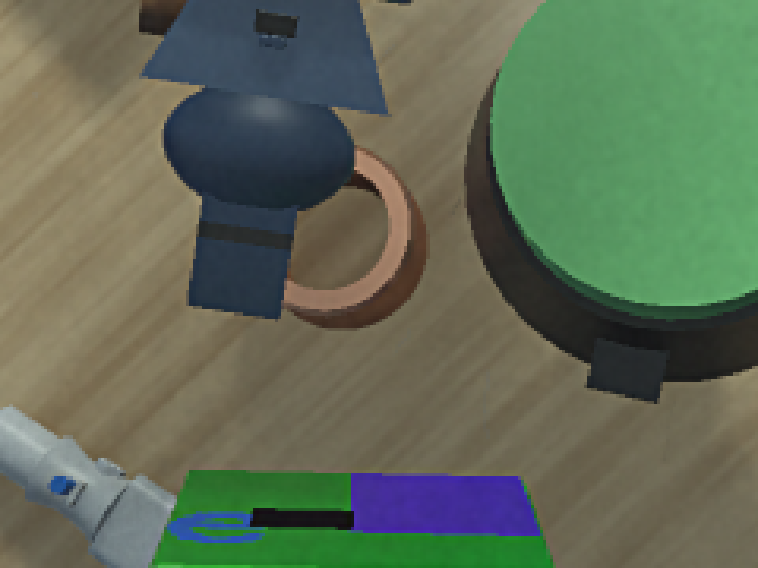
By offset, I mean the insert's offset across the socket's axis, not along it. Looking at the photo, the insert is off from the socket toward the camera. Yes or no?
No
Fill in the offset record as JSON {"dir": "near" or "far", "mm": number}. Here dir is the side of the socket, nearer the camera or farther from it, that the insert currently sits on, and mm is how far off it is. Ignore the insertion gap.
{"dir": "far", "mm": 8}
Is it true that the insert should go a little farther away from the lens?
No
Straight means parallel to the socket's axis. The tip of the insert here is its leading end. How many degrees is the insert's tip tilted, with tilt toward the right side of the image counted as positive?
-8°
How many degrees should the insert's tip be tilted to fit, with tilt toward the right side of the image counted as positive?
8°
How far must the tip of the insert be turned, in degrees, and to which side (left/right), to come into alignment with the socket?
8 degrees, right
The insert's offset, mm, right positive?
-7 mm
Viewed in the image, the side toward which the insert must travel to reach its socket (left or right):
Right
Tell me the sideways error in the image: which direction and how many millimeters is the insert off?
Left, 7 mm
